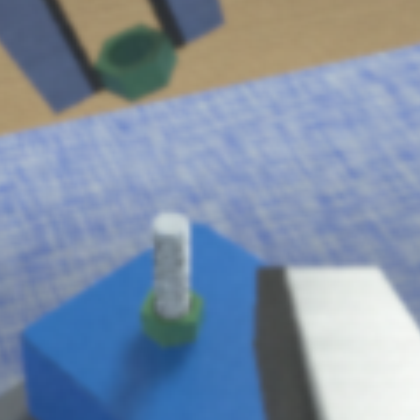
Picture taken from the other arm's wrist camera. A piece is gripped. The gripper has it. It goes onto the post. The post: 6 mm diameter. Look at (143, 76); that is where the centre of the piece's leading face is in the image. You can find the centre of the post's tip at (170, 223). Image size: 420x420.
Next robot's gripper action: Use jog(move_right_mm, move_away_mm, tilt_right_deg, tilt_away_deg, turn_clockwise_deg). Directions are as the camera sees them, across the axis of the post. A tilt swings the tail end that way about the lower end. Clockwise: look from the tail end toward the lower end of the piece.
jog(3.4, 10.9, 19, 7, 0)
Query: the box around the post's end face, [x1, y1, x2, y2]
[152, 212, 188, 234]
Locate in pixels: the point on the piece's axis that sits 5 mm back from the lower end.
(130, 50)
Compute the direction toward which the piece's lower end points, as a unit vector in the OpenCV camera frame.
[0.37, 0.71, 0.60]
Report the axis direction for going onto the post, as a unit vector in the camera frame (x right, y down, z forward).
[0.04, 0.83, 0.56]
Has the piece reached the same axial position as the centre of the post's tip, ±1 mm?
No
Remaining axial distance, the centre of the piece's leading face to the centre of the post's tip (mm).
36 mm
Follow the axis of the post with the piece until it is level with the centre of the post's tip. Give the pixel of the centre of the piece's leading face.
(150, 269)
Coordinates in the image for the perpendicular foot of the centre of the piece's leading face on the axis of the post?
(165, 34)
